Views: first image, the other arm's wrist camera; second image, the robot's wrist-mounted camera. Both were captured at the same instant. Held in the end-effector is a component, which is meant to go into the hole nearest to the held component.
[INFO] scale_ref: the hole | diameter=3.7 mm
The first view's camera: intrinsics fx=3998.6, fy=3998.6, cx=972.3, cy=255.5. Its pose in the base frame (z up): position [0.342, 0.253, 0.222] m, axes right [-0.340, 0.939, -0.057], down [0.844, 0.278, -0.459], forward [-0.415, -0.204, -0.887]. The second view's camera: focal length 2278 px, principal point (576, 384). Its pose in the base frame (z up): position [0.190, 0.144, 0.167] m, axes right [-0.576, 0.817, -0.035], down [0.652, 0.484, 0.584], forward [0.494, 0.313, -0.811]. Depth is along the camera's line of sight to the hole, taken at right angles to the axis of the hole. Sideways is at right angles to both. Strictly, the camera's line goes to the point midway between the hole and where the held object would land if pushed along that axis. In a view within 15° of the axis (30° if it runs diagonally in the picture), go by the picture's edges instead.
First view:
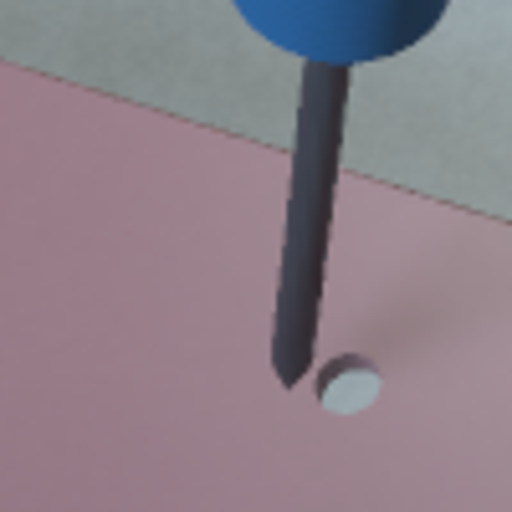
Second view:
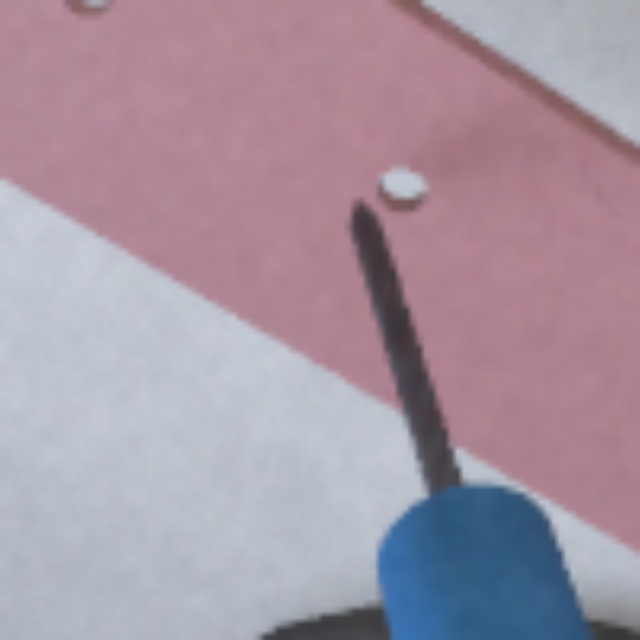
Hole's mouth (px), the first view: (347, 383)
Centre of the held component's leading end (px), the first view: (288, 388)
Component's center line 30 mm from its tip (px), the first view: (324, 89)
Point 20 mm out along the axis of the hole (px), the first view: (270, 212)
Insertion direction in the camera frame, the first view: [0.06, 0.46, 0.89]
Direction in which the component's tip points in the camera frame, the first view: [-0.20, 0.51, 0.84]
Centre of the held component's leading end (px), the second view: (357, 200)
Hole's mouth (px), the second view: (402, 191)
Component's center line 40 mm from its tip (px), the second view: (465, 553)
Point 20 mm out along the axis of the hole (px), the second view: (372, 350)
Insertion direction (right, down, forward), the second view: [0.04, -0.58, 0.81]
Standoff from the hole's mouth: 1.3 mm
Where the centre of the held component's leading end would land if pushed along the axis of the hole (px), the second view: (359, 190)
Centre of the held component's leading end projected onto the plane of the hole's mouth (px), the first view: (293, 398)
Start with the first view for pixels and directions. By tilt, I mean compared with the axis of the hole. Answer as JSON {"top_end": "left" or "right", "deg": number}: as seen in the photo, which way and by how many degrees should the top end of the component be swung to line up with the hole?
{"top_end": "left", "deg": 15.0}
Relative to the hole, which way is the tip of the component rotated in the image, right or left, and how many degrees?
Left, 15.0 degrees
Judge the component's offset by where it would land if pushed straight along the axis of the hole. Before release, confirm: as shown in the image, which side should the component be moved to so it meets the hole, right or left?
Right
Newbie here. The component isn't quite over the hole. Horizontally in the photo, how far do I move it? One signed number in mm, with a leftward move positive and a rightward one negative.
-3.0 mm
